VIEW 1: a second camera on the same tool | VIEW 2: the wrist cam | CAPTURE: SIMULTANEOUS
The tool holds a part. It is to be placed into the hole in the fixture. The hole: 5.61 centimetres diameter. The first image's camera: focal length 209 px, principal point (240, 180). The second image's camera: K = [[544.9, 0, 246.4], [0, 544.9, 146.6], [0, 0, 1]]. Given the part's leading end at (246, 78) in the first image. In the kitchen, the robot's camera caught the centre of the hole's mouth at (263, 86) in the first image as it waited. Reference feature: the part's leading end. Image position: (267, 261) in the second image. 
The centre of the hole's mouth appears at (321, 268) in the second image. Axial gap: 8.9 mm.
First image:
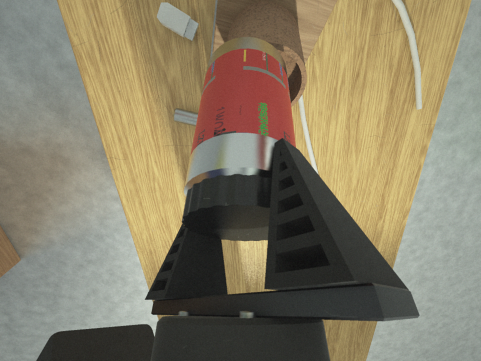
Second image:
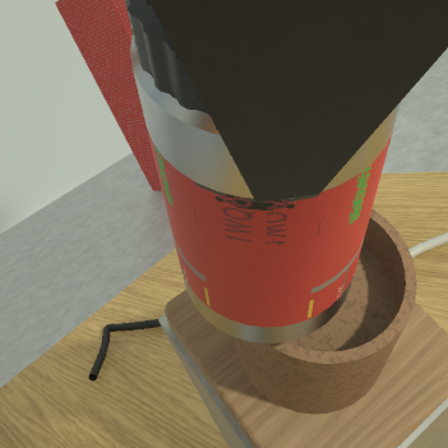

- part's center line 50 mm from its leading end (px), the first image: (244, 133)
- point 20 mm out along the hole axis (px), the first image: (264, 104)
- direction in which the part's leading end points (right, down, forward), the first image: [0.03, -0.87, 0.49]
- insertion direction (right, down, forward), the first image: [0.04, -0.87, 0.49]
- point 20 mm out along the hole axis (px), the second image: (326, 238)
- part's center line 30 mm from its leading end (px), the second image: (267, 210)
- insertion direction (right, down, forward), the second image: [0.02, 0.64, 0.77]
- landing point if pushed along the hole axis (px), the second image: (267, 274)
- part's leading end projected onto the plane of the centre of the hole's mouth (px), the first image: (246, 70)

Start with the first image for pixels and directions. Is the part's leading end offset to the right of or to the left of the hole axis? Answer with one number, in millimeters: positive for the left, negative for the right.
+12.7

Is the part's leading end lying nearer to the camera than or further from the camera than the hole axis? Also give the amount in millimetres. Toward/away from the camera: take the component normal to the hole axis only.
nearer, 13.3 mm

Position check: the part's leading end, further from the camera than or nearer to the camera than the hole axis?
nearer

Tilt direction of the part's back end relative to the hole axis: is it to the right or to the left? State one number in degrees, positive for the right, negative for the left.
+0.3

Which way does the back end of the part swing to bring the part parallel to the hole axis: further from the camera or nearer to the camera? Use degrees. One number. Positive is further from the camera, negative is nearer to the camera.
+0.3
